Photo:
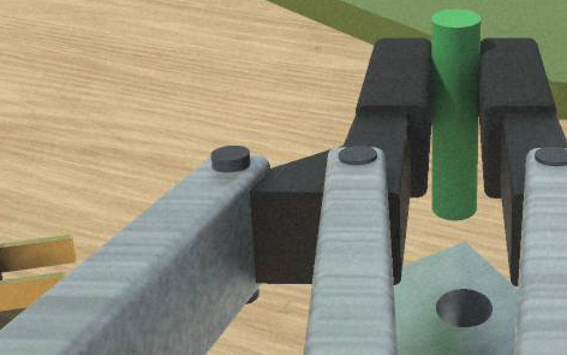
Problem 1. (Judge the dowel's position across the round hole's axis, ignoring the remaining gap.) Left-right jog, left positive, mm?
-1.9 mm

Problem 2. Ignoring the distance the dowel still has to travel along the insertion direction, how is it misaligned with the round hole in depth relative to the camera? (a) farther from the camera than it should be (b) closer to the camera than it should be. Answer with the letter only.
a

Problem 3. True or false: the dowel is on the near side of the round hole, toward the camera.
False

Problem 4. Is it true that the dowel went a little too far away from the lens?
Yes
